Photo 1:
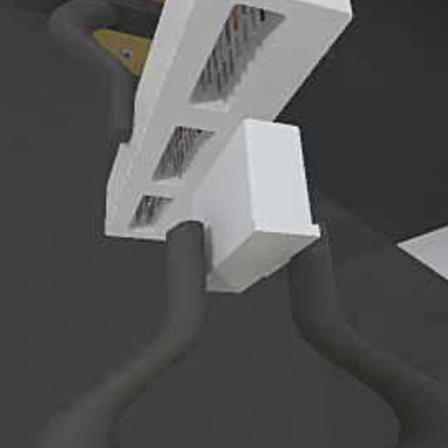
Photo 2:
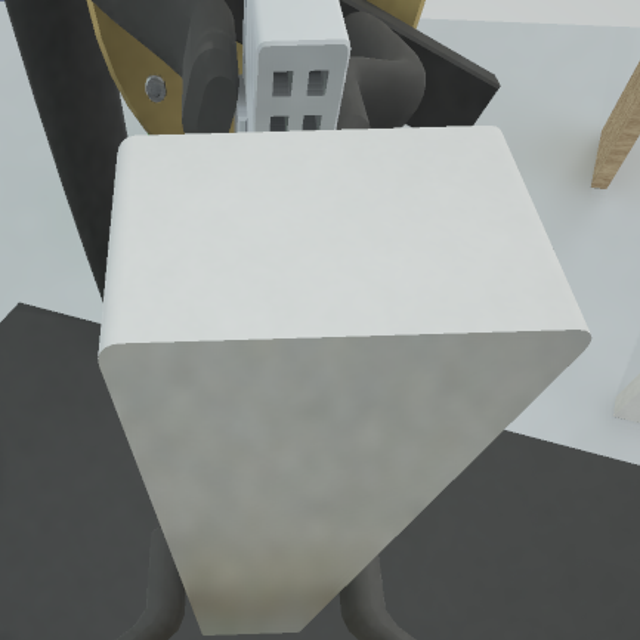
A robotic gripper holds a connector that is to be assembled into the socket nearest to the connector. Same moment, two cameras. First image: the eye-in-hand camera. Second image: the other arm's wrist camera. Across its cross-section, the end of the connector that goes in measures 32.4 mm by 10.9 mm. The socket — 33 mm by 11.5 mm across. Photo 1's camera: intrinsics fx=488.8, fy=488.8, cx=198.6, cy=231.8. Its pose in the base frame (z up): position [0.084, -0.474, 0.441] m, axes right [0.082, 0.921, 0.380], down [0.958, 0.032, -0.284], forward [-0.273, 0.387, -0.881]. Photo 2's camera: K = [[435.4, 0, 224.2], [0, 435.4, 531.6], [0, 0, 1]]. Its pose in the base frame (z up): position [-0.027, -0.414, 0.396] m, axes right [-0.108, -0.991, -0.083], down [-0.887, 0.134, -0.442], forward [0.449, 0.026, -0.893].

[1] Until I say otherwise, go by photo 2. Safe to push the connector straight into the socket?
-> Yes. It's lined up and straight, so guide it straight in.

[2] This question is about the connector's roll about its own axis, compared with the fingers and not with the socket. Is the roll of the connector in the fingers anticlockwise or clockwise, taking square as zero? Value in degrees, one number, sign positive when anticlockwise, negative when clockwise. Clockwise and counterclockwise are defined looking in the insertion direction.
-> -20
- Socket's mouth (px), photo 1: (231, 65)
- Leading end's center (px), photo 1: (238, 166)
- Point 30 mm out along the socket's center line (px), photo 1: (240, 183)
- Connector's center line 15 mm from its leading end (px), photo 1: (243, 234)
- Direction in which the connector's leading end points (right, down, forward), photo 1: [-0.04, -0.92, 0.38]
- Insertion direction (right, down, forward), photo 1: [-0.04, -0.92, 0.38]
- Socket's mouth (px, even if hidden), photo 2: (304, 330)
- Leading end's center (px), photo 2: (286, 197)
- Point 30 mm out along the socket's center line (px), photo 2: (284, 177)
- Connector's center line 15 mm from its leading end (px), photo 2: (279, 135)
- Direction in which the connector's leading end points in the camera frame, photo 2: [0.03, 0.93, -0.36]
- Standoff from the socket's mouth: 25.9 mm
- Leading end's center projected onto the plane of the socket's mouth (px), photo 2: (304, 331)
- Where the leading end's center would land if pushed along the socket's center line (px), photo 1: (230, 66)
